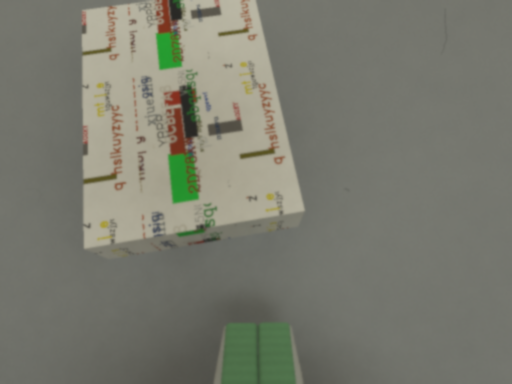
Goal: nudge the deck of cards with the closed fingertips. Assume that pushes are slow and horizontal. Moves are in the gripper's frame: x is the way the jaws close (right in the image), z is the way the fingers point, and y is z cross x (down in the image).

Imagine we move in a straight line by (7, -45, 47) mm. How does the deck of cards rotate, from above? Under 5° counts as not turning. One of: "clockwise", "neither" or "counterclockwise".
counterclockwise
